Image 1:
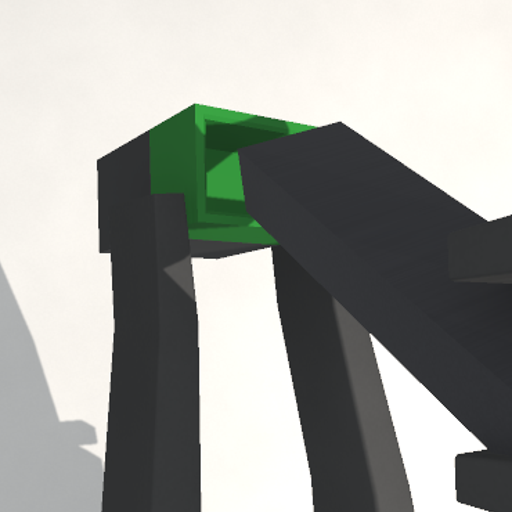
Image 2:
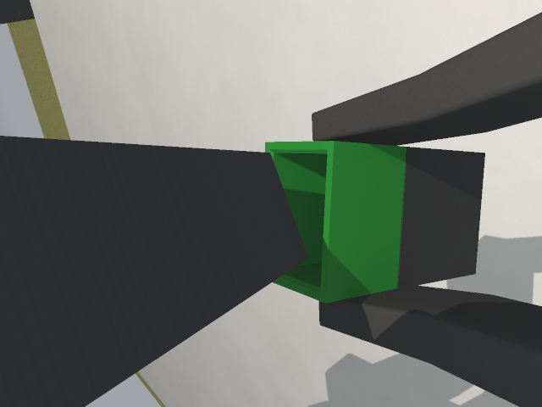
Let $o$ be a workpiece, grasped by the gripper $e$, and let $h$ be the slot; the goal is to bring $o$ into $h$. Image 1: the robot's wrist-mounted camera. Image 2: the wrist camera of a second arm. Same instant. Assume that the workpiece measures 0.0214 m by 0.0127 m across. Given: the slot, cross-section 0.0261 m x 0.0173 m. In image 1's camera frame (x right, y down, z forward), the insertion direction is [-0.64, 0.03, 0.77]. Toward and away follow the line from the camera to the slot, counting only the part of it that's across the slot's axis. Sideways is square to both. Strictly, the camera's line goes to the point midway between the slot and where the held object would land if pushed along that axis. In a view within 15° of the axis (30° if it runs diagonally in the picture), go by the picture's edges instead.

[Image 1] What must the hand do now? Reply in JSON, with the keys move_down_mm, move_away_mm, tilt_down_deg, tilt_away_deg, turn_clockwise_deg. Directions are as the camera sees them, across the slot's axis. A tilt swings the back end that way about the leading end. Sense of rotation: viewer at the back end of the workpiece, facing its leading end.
{"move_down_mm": -0.2, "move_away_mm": -0.4, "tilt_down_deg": -30, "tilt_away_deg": 15, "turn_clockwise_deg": 23}
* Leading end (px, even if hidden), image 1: (291,164)
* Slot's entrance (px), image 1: (268,172)
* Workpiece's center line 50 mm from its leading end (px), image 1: (448,292)
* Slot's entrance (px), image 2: (293,216)
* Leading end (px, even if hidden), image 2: (261,215)
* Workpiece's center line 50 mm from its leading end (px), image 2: (72,267)
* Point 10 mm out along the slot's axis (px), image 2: (253,218)
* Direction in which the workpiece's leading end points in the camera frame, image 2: [0.35, -0.08, 0.93]
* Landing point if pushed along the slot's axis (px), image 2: (293,214)
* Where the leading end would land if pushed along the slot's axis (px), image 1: (270,172)

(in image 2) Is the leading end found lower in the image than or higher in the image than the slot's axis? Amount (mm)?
Higher, 0.5 mm
